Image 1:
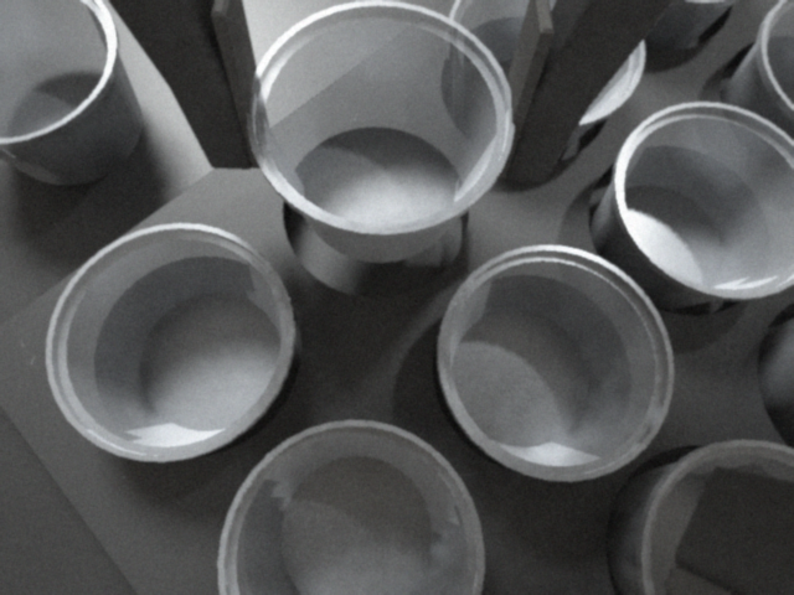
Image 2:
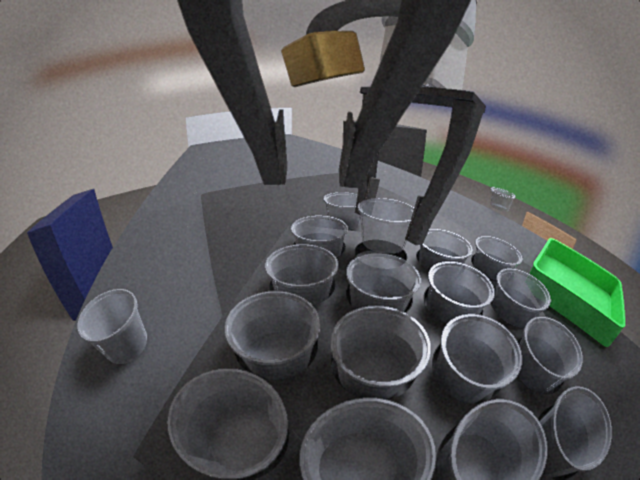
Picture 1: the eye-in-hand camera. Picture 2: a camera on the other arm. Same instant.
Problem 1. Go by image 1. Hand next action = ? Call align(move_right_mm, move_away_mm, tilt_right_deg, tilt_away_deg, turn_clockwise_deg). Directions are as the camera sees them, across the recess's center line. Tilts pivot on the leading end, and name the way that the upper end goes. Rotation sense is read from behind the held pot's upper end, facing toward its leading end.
align(-0.7, -0.1, 0, 0, 0)
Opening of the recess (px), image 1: [376, 208]
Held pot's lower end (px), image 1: [379, 187]
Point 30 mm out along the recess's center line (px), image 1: [377, 136]
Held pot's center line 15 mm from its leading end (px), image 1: [380, 150]
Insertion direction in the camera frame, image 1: [-0.04, 0.27, 0.96]
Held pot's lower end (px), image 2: [383, 241]
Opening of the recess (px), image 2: [381, 252]
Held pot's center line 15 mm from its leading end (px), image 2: [386, 224]
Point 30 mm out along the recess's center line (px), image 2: [386, 218]
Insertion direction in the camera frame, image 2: [-0.01, 0.87, 0.49]
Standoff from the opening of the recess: 10.4 mm
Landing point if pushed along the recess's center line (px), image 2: [381, 253]
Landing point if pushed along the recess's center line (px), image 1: [379, 208]
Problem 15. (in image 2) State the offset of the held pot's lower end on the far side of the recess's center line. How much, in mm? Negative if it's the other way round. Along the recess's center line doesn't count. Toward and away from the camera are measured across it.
-0.4
